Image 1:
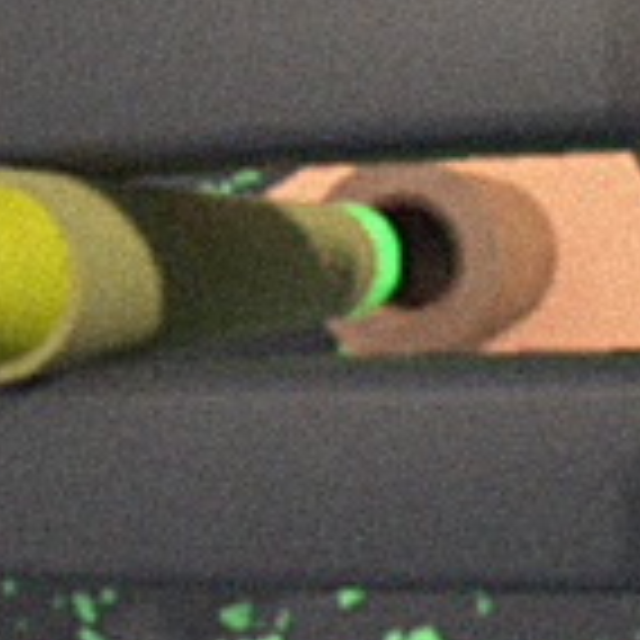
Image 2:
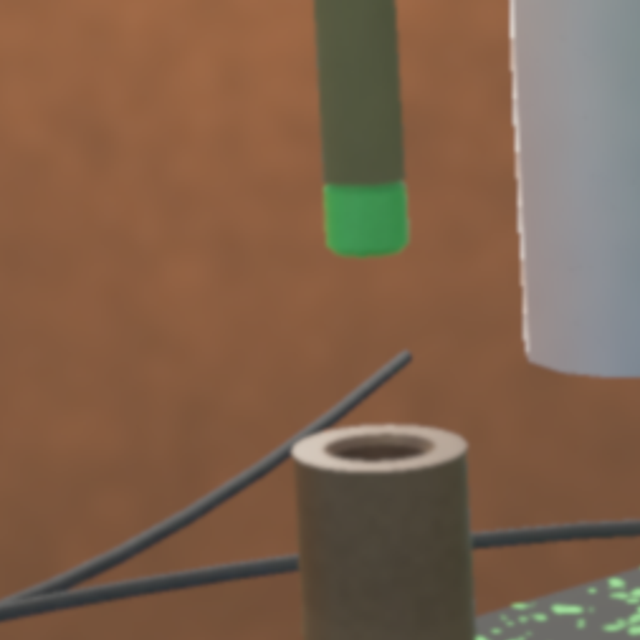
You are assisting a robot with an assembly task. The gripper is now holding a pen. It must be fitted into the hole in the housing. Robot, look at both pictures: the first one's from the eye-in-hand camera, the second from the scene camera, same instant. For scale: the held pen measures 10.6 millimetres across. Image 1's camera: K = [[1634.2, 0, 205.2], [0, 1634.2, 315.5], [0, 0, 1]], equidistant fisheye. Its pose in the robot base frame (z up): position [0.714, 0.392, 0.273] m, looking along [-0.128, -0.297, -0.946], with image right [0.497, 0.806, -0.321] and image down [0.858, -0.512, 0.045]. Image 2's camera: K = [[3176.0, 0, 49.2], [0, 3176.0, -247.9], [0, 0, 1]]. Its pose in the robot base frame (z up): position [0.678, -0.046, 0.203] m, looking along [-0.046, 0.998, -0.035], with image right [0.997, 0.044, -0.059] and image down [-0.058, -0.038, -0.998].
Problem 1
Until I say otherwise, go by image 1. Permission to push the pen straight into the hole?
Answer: Yes. It's lined up and straight, so push it straight in.
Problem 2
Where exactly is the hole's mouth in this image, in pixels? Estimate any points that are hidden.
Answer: [400, 258]
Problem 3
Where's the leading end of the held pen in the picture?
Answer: [345, 260]
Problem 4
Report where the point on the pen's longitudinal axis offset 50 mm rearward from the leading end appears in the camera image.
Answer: [169, 267]
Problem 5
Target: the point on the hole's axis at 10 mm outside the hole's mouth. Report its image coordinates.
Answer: [380, 259]
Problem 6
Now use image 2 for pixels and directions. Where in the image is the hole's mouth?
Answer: [379, 447]
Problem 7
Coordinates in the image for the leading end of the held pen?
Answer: [368, 251]
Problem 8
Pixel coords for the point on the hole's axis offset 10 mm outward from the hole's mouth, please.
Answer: [374, 370]
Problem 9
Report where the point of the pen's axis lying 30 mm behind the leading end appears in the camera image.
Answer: [355, 17]
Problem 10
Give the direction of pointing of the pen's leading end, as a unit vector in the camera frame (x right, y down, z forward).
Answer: [0.06, 1.00, 0.02]
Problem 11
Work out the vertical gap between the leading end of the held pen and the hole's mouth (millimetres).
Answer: 25 mm
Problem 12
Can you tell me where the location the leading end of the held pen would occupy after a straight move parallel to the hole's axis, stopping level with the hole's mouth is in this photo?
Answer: [379, 447]
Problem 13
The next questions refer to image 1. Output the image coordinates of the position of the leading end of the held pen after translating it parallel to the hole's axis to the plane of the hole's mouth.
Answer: [400, 258]
